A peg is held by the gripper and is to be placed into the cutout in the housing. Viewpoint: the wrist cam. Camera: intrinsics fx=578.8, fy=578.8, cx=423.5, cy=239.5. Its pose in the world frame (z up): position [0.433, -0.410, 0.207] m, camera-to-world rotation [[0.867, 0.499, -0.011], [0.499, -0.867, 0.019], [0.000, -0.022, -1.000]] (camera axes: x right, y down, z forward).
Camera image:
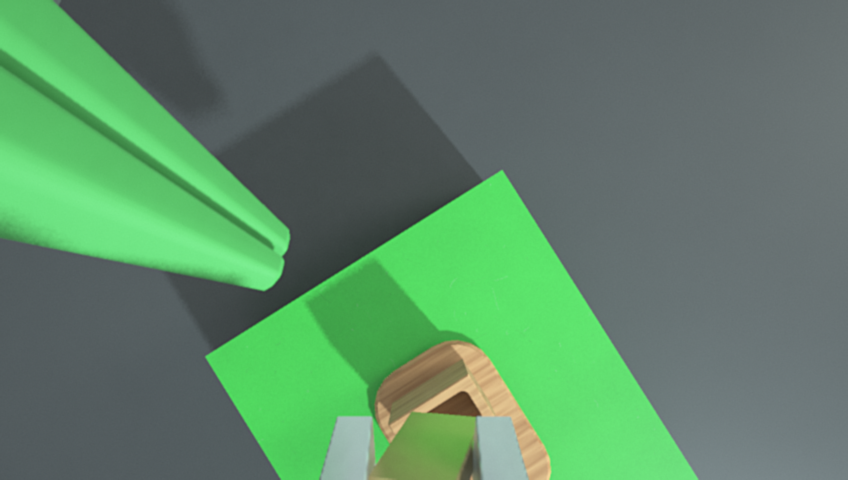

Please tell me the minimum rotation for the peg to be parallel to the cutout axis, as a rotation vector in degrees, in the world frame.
[-14, 9, 0]
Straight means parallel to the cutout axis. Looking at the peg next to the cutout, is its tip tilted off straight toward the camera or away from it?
Its tip is tilted off toward the camera.
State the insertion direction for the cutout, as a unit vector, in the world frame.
[0.00, 0.00, -1.00]
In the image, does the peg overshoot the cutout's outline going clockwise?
Yes.
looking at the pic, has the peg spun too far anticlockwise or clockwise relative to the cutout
clockwise
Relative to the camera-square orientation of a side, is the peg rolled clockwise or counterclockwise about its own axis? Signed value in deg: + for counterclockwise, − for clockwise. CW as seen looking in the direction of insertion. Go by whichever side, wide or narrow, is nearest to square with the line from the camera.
25
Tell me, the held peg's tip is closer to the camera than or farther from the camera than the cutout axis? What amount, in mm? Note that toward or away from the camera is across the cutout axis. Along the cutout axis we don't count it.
Closer, 3.0 mm
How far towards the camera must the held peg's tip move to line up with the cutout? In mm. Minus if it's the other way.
-3.0
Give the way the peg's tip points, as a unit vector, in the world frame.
[0.15, 0.24, -0.96]
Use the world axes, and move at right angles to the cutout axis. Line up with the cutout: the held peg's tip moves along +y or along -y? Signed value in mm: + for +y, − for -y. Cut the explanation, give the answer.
-2.8
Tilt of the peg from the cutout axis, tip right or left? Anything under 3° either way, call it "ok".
Right
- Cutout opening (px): (443, 423)
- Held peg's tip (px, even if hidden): (446, 427)
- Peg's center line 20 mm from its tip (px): (425, 470)
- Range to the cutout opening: 15.7 cm
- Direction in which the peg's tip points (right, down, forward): [0.25, -0.12, 0.96]
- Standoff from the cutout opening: 13.6 mm
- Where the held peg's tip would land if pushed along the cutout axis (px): (444, 411)
